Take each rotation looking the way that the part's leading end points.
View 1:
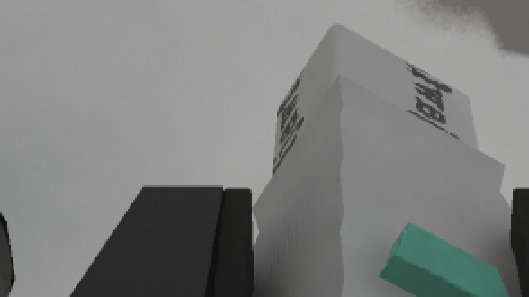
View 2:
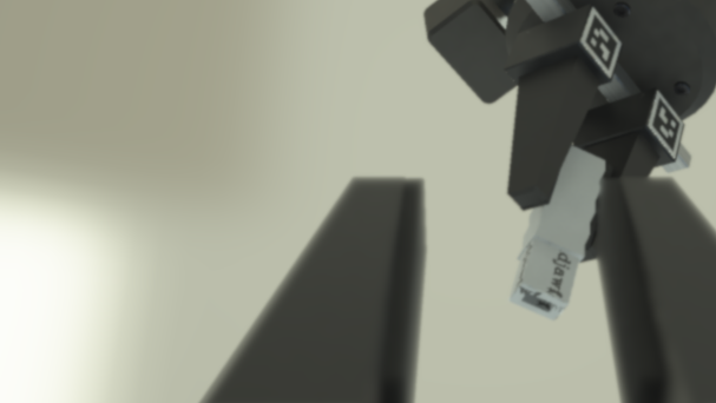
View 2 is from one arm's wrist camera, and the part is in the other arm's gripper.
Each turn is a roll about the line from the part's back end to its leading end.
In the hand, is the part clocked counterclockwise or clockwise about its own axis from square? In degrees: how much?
Clockwise, 31 deg
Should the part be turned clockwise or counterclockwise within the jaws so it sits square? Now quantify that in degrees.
Counterclockwise, 31 deg
